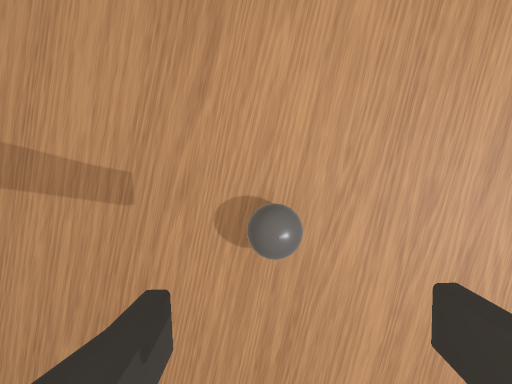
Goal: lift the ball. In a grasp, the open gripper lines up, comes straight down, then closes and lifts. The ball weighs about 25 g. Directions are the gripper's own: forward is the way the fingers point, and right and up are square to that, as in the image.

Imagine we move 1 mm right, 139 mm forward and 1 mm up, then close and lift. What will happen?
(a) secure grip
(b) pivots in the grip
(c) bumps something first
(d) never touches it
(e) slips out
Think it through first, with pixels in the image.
Open fingertips: (221, 229) and (335, 226)
Their height above the table: 26 mm
Way in: clear.
The fingers overlap it by 17 mm from their tips.
Width at the pads: 40 mm
Once gripped, the pads press on it about 10° from head-on.
Weight: about 25 g
Center of mass: (274, 231), 4 mm horizontally from the middle of where it's gripped
The pads can hold that.
Answer: a
